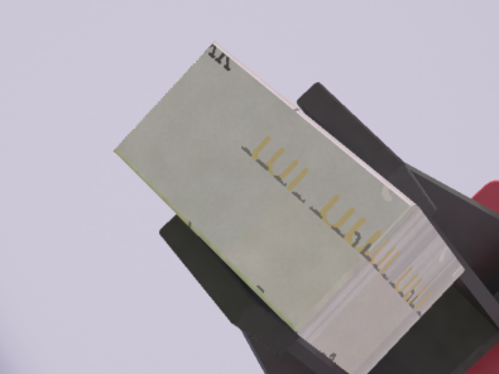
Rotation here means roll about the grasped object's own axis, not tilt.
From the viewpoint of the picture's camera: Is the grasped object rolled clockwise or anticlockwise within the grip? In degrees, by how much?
4 degrees anticlockwise

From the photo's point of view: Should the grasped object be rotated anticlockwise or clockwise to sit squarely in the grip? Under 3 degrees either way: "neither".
Clockwise

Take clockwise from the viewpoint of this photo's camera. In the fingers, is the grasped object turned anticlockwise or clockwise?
Anticlockwise

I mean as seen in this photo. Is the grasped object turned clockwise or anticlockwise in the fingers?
Anticlockwise
